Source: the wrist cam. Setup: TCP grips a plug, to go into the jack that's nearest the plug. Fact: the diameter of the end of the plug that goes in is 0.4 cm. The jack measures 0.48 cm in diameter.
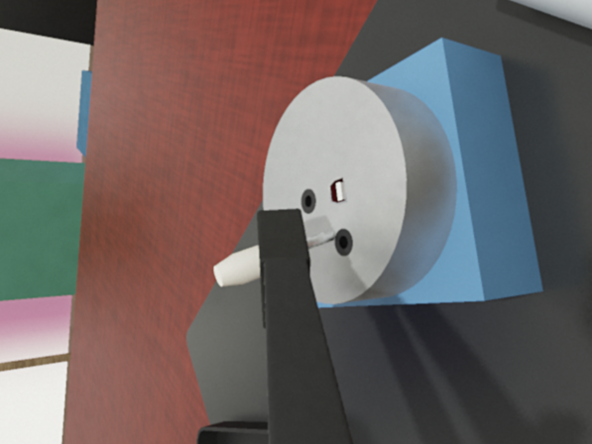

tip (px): [332, 234]
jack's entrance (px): [343, 242]
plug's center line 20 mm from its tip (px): [284, 252]
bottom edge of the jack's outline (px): [343, 249]
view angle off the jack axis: 49°
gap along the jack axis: 1.7 mm
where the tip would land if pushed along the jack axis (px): [336, 234]
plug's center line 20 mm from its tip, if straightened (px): [286, 236]
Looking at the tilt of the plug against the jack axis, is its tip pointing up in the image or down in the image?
up
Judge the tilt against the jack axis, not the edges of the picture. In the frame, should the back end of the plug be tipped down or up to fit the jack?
up
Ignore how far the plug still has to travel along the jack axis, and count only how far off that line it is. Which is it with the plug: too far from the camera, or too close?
Too far from the camera, 4.0 mm.
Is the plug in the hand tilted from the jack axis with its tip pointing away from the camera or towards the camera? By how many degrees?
11° towards
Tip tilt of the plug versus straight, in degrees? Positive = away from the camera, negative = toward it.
-11°
